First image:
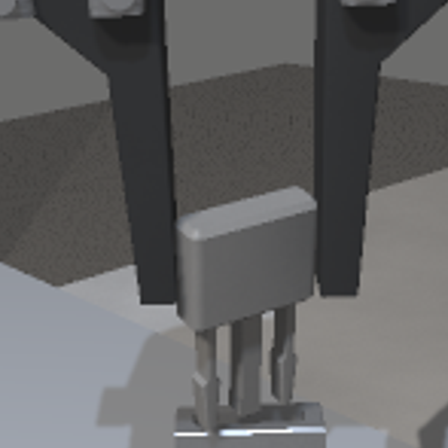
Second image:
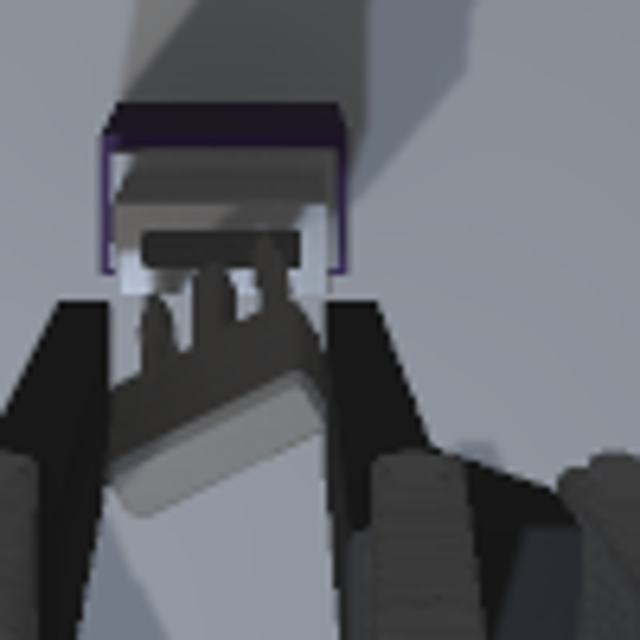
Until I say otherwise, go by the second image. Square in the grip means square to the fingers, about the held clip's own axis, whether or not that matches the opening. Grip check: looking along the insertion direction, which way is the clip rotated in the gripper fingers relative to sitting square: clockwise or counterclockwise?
Counterclockwise
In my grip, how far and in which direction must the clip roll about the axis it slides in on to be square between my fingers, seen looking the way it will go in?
28° clockwise
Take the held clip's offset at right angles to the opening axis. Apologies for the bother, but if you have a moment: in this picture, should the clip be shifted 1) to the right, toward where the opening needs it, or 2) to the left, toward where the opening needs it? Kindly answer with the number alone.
1
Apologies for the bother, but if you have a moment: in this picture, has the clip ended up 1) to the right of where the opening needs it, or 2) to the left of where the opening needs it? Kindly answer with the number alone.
2
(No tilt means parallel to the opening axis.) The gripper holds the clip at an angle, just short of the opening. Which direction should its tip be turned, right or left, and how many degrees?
Right, 2 degrees
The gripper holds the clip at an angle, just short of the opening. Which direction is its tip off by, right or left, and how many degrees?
Left, 2 degrees
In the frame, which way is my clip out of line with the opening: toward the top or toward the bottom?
bottom
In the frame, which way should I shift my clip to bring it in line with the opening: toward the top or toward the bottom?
top
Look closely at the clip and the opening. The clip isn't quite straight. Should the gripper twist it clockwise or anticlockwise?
clockwise
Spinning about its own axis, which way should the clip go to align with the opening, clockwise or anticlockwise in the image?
It should go clockwise.
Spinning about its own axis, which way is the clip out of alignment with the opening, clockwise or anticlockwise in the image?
It's out anticlockwise.
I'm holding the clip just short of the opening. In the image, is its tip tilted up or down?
Up
